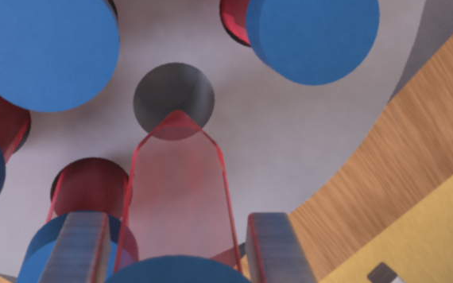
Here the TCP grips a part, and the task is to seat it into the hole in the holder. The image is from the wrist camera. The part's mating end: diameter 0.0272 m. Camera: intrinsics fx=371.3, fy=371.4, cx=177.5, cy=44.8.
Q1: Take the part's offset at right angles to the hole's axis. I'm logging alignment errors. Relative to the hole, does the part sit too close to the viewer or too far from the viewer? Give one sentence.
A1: It sits too far from the viewer.
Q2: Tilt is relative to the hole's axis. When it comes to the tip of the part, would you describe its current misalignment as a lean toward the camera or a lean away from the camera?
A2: Toward
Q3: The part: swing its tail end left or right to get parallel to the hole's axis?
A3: right
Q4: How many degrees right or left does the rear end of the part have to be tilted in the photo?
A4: 11° right.
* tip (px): (177, 118)
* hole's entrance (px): (174, 102)
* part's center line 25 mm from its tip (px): (177, 166)
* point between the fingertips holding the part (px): (178, 232)
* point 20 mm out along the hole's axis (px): (182, 124)
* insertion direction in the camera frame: [-0.14, -0.20, 0.97]
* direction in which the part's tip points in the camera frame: [0.00, -0.38, 0.92]
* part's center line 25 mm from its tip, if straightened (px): (190, 151)
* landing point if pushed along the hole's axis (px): (175, 111)
